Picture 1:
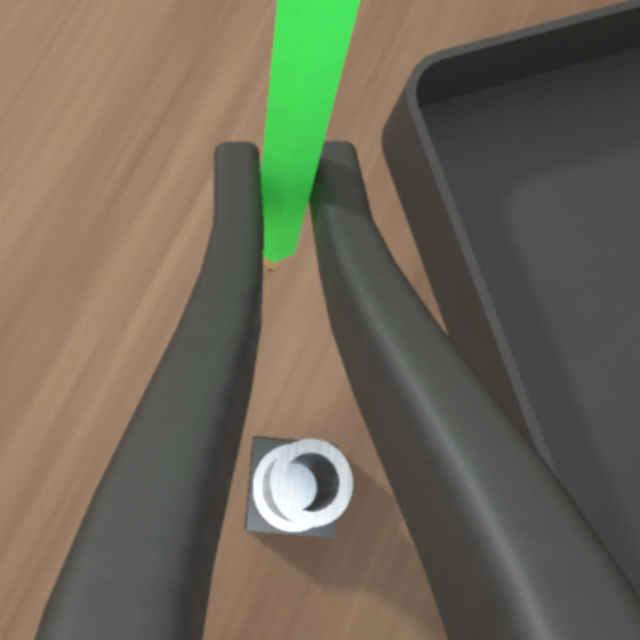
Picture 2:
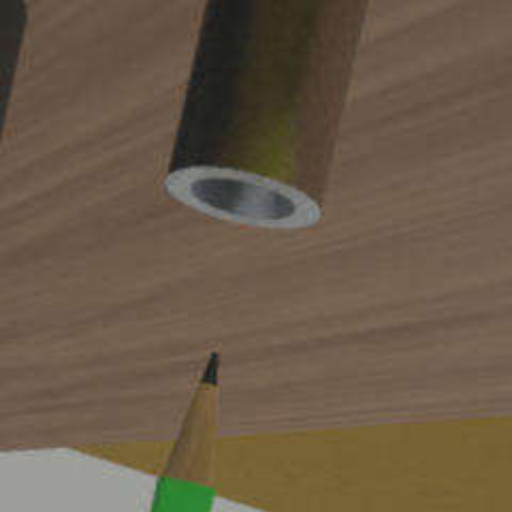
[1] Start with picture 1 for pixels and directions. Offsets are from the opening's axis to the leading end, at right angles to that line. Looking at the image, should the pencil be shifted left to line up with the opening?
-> No

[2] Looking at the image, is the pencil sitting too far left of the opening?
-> Yes

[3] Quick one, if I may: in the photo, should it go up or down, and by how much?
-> Down, 39.6 mm
